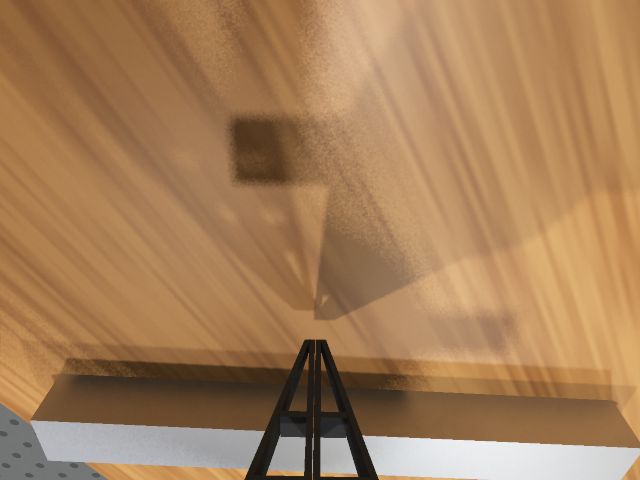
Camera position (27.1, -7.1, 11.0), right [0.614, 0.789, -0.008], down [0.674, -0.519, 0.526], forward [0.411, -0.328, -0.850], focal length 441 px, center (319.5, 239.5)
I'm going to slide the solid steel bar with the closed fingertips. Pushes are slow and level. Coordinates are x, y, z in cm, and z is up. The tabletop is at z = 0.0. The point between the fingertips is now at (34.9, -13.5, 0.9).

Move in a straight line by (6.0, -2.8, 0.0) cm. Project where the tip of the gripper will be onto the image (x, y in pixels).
(354, 463)

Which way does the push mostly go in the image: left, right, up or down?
down

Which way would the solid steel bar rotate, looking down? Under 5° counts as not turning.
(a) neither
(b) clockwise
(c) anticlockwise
a

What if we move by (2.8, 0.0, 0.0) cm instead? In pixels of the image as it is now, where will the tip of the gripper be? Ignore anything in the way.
(366, 392)

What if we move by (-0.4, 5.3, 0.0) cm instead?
(462, 250)

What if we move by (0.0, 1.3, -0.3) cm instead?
(349, 318)

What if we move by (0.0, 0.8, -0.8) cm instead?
(334, 314)

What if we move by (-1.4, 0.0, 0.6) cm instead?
(285, 331)
